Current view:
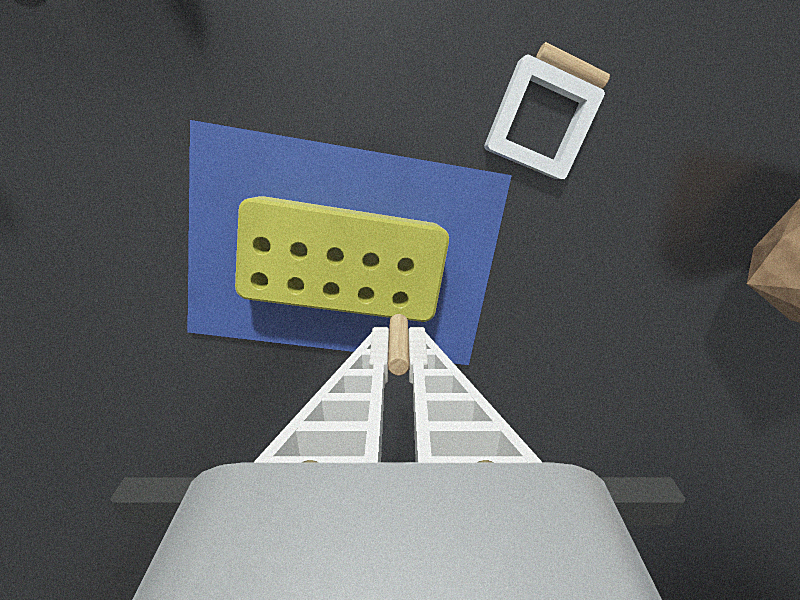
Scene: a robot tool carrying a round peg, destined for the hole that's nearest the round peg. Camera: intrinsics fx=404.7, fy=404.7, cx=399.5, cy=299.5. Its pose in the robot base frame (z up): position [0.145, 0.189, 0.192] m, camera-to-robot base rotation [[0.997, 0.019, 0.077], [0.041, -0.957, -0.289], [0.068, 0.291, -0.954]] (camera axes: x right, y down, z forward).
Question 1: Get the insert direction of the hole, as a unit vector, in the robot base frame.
[0.00, 0.00, -1.00]

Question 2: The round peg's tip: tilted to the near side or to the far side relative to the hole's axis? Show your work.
If it were straight, the round peg would be seen about 20° from end-on
It's seen about 26° from end-on
Its tail end leans 26 - 20 = 6° to the far side, so its tip points to the near side
Final answer: near side

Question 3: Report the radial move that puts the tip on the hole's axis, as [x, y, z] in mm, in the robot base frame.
[2.3, 1.1, 0.0]

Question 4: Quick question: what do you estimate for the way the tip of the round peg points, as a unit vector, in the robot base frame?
[0.06, 0.11, -0.99]

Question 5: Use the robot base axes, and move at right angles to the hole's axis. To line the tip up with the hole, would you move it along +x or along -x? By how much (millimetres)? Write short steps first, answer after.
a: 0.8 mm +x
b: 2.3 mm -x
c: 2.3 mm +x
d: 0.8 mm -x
Move right ≈ 2.5 mm, along [0.97, 0.24, 0.00]
Move to the far side ≈ -0.6 mm, along [0.24, -0.97, 0.00]
x: 2.5 × 0.97 + -0.6 × 0.24 = 2.3 mm
Final answer: c

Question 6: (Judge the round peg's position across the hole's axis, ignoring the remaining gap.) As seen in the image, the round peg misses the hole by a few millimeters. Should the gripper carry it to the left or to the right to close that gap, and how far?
To the right, 2.5 mm

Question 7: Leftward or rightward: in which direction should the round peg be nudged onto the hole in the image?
Rightward

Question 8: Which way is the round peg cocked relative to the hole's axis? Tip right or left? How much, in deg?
5 deg right

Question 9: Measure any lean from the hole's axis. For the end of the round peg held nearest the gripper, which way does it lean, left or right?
left
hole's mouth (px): [400, 299]
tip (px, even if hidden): [398, 321]
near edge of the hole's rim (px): [398, 292]
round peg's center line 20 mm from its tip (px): [398, 347]
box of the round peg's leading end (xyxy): [391, 314, 406, 328]
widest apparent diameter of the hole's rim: 16 px
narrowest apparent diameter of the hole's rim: 15 px
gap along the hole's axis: 25.0 mm
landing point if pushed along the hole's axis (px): [395, 302]
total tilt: 7 deg
